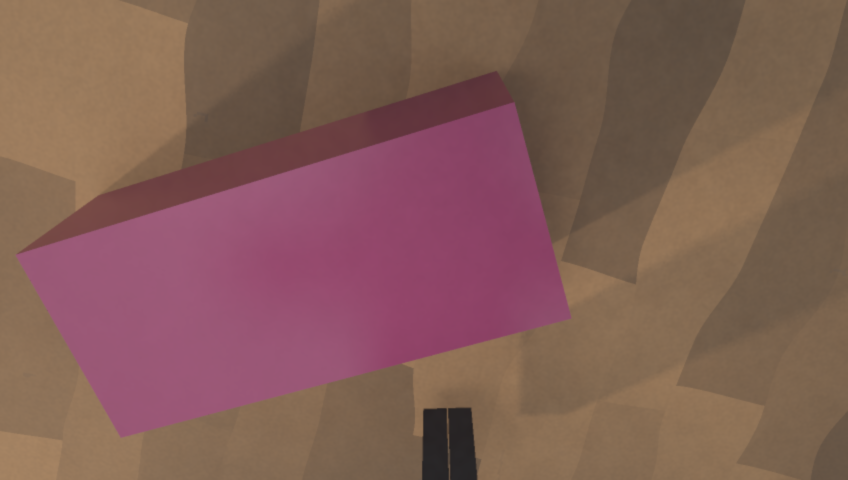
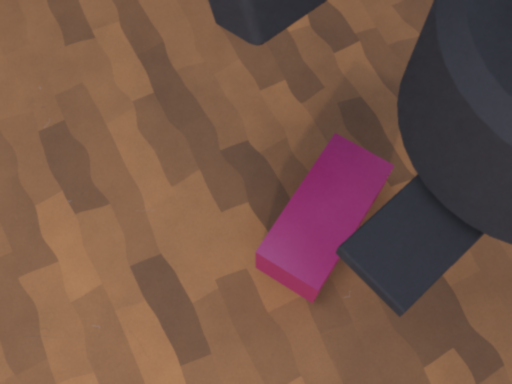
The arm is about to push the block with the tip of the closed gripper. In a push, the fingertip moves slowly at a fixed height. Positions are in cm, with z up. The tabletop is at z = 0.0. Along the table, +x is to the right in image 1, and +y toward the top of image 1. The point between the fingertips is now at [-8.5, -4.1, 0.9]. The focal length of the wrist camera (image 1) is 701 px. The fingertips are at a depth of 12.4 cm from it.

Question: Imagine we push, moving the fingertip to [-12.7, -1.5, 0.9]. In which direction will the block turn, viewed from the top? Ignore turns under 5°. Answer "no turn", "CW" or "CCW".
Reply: CW
